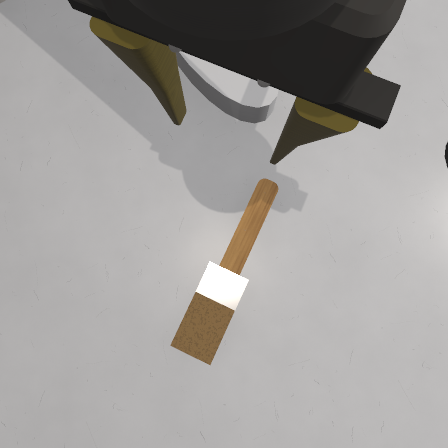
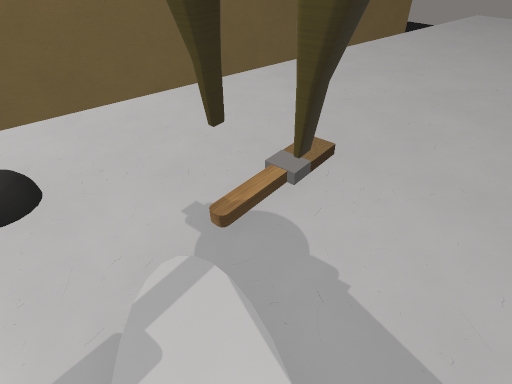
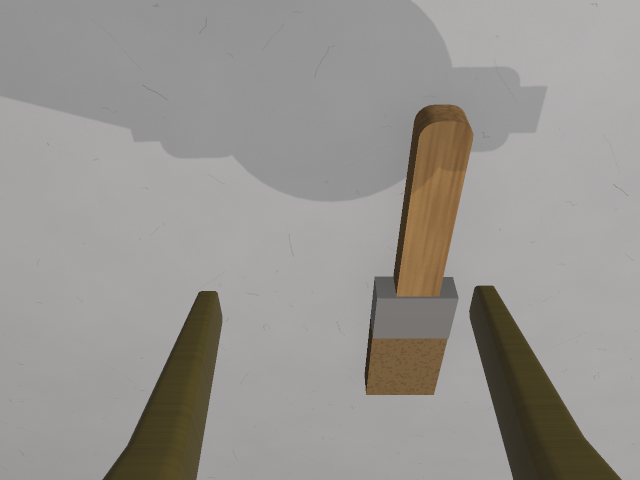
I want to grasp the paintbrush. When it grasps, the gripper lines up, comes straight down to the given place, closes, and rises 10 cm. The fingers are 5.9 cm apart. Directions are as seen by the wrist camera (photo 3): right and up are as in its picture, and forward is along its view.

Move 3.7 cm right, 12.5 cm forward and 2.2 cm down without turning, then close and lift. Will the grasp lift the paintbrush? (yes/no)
yes
